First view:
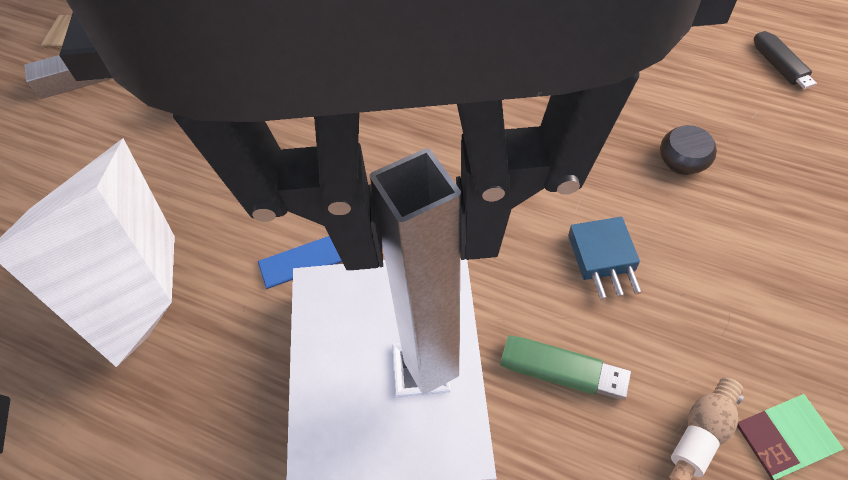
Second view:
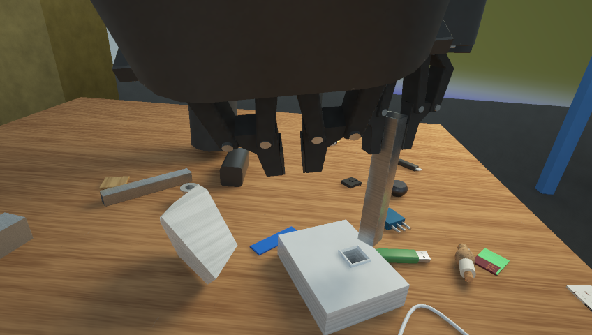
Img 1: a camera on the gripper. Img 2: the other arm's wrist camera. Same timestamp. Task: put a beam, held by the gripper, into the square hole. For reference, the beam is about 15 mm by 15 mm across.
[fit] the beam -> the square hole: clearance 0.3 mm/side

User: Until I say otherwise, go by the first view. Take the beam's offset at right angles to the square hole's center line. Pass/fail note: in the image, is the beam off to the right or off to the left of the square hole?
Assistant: Off to the right
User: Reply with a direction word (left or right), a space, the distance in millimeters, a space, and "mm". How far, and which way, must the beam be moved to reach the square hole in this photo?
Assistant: left 4.0 mm
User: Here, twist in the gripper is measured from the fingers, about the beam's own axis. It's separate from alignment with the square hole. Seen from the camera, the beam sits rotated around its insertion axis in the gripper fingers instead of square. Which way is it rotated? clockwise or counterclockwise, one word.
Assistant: counterclockwise
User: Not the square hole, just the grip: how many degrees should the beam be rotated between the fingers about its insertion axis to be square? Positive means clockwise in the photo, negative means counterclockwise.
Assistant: 24°
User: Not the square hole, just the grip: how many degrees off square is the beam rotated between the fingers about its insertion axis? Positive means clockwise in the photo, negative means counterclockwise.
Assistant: -24°
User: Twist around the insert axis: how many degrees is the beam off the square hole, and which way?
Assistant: 24°, counterclockwise
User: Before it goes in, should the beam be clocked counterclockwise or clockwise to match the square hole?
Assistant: clockwise
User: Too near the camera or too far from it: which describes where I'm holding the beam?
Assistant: Too near the camera.
